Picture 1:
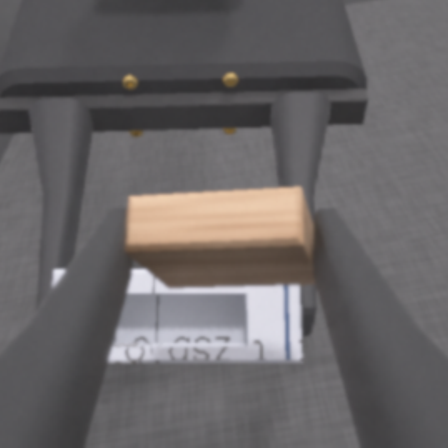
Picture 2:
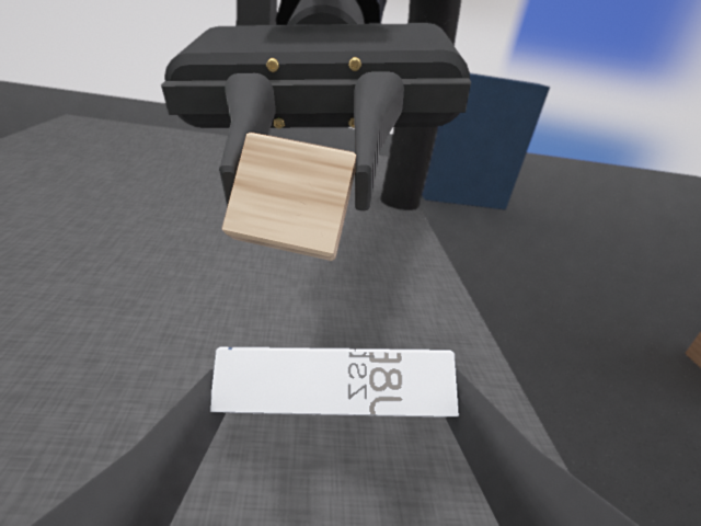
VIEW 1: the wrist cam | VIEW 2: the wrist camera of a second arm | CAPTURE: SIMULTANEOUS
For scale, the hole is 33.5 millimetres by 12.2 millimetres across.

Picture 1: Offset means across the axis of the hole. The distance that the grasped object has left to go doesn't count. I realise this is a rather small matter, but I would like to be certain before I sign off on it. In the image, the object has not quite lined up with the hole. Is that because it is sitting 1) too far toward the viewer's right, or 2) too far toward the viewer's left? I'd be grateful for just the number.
1

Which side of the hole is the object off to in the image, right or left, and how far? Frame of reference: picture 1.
Right, 14.9 mm

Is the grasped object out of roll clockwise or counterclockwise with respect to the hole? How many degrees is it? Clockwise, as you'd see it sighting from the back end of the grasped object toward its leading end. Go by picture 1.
0°

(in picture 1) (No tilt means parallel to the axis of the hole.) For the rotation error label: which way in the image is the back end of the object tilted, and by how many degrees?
Left, 12°

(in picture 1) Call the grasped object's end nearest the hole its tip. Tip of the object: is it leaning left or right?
Right.

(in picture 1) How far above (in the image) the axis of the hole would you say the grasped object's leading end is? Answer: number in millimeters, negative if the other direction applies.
12.1

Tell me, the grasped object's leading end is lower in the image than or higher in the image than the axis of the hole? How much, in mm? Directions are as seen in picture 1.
12.1 mm higher

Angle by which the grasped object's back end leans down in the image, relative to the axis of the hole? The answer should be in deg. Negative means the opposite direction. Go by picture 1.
-13

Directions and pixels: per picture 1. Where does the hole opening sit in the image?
[179, 319]

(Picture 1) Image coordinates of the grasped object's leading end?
[243, 263]

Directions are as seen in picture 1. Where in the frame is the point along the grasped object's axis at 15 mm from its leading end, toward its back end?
[228, 242]

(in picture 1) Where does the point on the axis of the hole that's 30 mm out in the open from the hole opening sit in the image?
[169, 326]

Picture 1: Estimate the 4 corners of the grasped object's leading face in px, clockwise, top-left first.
[176, 247], [312, 241], [314, 281], [174, 285]

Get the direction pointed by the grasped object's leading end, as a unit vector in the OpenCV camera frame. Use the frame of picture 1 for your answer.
[0.21, 0.52, 0.83]

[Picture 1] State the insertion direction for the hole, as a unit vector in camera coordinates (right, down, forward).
[-0.01, 0.33, 0.95]

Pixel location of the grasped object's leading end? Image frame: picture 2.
[279, 247]

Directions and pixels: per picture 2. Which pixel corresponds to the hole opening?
[331, 355]

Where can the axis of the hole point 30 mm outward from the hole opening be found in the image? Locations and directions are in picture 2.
[334, 257]

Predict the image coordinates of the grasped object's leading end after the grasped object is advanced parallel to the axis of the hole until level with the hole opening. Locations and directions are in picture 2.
[272, 347]

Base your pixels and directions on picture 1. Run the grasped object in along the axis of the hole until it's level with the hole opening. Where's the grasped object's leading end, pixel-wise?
[239, 267]

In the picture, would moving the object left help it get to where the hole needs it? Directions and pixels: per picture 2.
No

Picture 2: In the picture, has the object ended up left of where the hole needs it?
Yes
